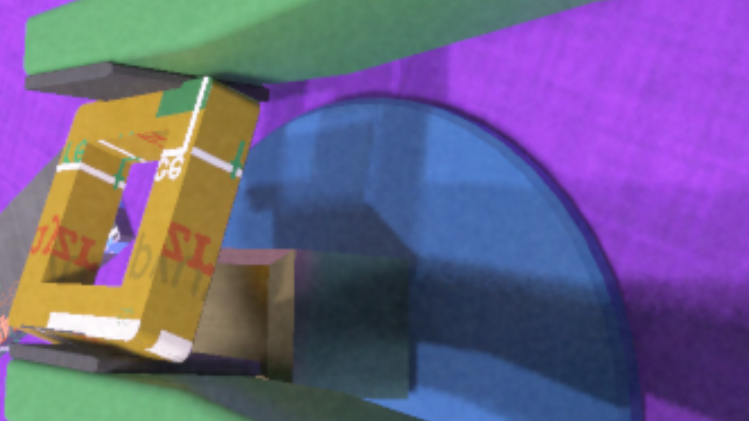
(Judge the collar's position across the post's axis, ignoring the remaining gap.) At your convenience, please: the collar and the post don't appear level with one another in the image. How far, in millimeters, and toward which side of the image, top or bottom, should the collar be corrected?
Toward the bottom, 9.4 mm
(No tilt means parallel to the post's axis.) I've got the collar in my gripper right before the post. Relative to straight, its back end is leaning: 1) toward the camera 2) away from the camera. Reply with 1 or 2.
2
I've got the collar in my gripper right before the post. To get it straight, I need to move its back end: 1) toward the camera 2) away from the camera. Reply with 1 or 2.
1
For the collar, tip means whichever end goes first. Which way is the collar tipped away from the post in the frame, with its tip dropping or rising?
dropping
